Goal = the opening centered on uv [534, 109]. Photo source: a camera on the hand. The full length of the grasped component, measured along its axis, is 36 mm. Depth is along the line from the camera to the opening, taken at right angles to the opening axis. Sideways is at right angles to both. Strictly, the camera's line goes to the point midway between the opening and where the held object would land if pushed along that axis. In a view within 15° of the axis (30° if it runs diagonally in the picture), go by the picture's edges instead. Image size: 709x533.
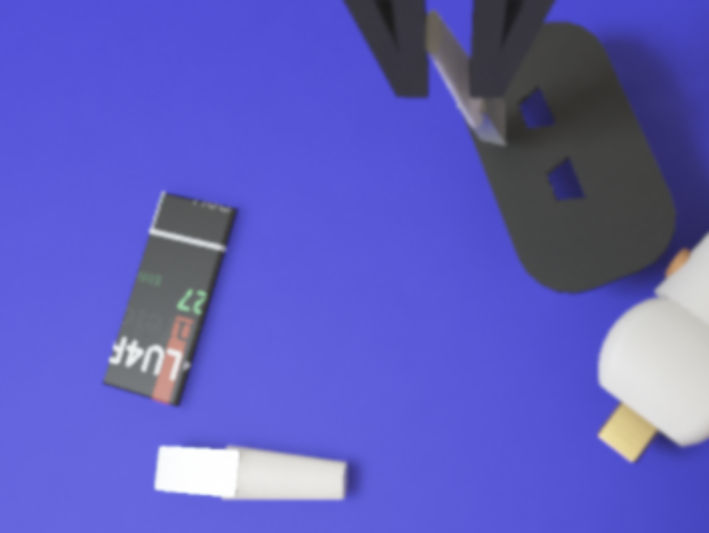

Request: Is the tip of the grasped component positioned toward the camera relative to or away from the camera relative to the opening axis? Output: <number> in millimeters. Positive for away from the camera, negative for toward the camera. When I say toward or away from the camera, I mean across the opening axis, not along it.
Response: -0.5
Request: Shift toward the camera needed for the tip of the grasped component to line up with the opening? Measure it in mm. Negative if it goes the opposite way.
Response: -0.5
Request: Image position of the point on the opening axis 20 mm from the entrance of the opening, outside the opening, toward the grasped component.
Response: (512, 62)
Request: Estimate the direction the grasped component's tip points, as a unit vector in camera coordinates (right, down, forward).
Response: [0.26, 0.21, 0.94]
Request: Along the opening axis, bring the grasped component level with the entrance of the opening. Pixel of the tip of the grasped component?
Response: (498, 133)
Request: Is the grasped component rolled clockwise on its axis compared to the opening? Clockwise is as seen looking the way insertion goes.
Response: yes
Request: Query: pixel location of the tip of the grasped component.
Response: (493, 125)
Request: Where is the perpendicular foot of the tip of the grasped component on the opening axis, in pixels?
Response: (530, 101)
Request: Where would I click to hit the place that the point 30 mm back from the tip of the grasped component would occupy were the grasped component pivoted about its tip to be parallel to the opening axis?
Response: (445, 51)
